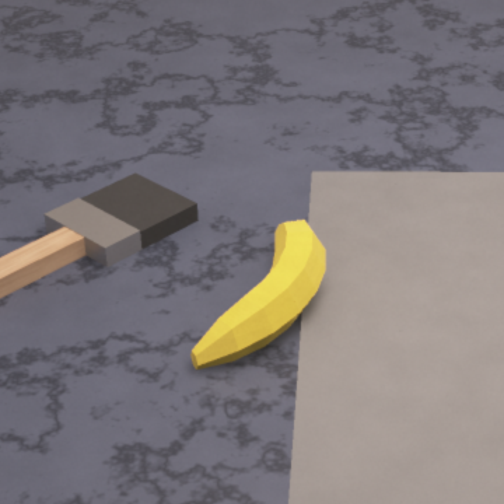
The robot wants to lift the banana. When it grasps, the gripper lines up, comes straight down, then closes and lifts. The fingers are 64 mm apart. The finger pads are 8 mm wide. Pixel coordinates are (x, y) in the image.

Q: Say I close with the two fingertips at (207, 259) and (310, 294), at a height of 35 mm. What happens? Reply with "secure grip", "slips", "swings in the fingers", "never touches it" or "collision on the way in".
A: never touches it
